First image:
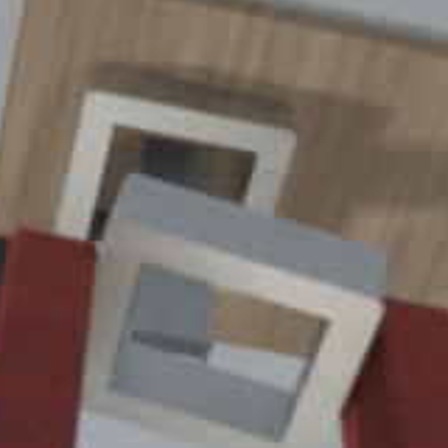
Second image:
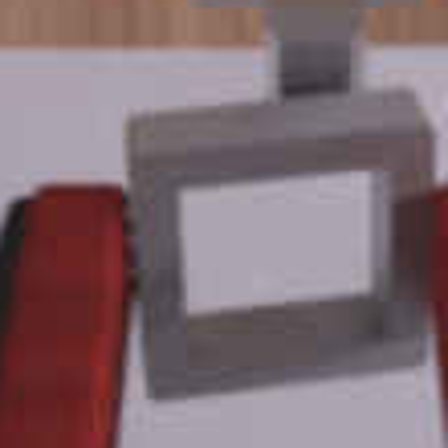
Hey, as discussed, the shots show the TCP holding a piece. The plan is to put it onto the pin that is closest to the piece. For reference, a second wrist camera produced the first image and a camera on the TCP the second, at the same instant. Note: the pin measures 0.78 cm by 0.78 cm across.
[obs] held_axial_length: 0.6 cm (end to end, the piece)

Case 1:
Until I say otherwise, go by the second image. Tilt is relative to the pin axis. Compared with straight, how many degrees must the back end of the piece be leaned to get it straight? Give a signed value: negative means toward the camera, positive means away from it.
+6°
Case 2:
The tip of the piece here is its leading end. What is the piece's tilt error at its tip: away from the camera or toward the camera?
The tip is off by 6° away from the camera.
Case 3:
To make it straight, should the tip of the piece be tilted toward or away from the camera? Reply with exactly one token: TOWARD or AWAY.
TOWARD
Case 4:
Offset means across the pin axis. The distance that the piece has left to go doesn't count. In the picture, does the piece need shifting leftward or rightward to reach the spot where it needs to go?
It needs shifting rightward.
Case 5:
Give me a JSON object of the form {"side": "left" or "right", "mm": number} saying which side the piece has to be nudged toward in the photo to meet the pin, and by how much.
{"side": "right", "mm": 3.5}
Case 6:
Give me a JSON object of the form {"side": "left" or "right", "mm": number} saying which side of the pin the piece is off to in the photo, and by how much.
{"side": "left", "mm": 3.5}
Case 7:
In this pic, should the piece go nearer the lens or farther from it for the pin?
Nearer
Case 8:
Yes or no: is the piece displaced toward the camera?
No
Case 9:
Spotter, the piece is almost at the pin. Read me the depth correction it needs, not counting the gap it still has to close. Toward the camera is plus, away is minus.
+12.3 mm
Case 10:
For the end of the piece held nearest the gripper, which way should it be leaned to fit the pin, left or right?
left
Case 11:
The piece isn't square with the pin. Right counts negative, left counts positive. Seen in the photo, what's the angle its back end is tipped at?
-10°
